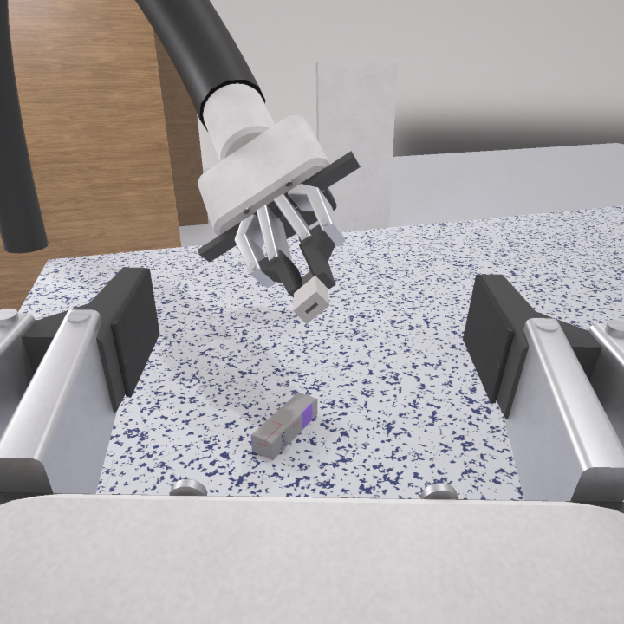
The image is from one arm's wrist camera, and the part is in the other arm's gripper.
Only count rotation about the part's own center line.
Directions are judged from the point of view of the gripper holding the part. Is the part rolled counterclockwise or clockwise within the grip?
clockwise
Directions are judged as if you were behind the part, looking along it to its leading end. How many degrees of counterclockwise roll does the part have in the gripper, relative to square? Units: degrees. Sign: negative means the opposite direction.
-10
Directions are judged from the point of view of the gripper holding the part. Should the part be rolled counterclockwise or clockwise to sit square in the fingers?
counterclockwise
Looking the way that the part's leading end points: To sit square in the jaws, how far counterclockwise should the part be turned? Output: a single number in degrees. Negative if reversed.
10
